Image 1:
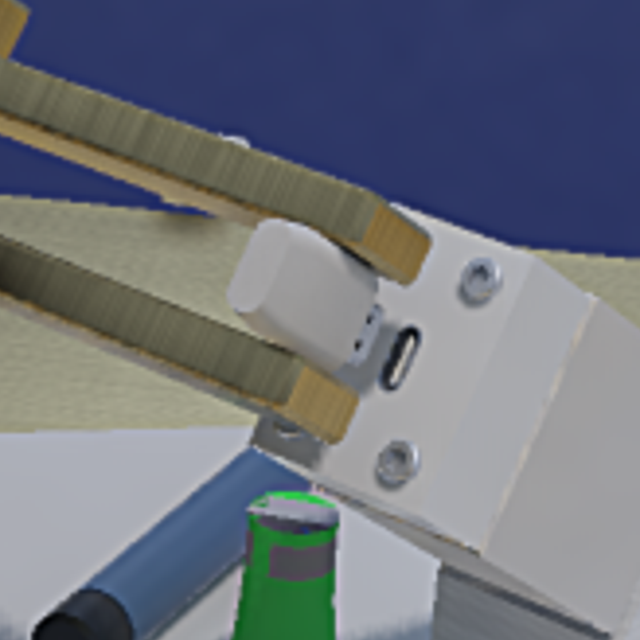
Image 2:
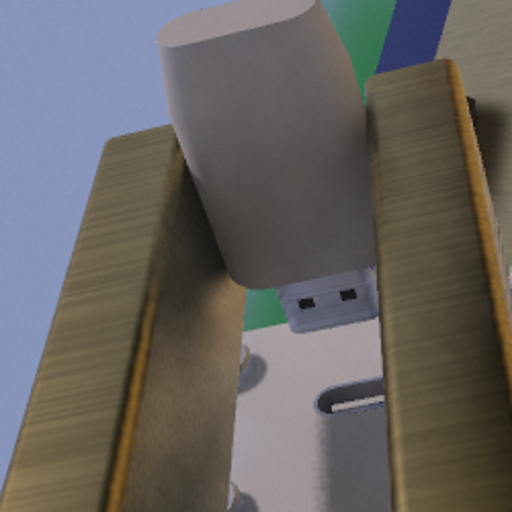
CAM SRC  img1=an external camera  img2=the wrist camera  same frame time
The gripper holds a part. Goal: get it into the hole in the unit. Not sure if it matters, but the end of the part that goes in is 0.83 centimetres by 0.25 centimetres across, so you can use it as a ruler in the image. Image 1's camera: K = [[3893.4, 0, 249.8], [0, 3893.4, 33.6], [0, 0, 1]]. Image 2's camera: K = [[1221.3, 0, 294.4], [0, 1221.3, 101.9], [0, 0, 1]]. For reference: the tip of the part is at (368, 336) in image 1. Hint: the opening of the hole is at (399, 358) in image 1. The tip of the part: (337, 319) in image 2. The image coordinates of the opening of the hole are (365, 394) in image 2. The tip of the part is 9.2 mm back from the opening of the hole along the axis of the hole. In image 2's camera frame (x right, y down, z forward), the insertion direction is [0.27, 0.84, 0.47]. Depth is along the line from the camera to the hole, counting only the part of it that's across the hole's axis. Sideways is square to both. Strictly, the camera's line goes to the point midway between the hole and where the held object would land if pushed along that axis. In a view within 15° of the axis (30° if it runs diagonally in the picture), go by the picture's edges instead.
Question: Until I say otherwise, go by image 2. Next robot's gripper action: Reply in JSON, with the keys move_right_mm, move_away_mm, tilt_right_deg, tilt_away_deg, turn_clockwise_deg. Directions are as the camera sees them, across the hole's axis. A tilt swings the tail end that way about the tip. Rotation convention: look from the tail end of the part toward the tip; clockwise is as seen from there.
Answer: {"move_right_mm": 0.2, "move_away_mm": 0.2, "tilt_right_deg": 0, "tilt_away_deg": 0, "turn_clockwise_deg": 0}
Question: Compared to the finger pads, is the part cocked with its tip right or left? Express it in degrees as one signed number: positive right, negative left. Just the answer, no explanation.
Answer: 0
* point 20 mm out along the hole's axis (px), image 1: (330, 312)
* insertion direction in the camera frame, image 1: [0.47, 0.36, 0.80]
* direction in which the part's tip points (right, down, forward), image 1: [0.48, 0.36, 0.80]
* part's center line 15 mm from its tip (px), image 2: (290, 178)
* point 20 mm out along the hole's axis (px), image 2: (305, 217)
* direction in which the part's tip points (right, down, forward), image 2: [0.27, 0.84, 0.47]
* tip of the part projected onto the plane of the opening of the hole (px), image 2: (363, 396)
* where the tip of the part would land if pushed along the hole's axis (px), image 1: (399, 357)
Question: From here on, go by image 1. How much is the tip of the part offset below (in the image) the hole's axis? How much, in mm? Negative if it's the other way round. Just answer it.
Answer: -0.2
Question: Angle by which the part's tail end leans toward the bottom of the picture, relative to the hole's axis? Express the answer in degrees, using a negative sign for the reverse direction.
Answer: 0
